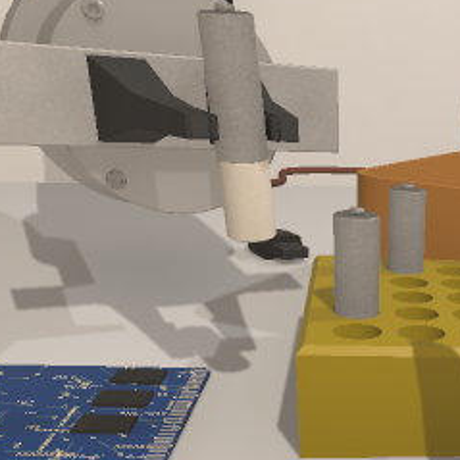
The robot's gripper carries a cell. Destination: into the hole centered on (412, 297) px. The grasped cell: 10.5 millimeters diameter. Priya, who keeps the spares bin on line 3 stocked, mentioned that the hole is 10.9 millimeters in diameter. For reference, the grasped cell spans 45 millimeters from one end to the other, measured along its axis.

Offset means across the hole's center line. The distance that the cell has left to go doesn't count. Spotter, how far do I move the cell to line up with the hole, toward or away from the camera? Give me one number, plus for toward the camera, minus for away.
-13.0 mm

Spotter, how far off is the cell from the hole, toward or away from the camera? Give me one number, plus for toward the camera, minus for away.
+13.0 mm

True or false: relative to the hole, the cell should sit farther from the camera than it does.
True

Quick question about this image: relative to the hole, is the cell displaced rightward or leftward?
It's displaced leftward.

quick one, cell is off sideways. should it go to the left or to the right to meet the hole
to the right

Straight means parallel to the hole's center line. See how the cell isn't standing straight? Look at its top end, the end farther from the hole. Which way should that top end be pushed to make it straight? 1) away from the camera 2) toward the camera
1

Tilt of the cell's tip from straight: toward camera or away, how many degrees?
Away, 6°

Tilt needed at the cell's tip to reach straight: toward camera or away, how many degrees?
Toward, 6°

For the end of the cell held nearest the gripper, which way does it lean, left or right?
left
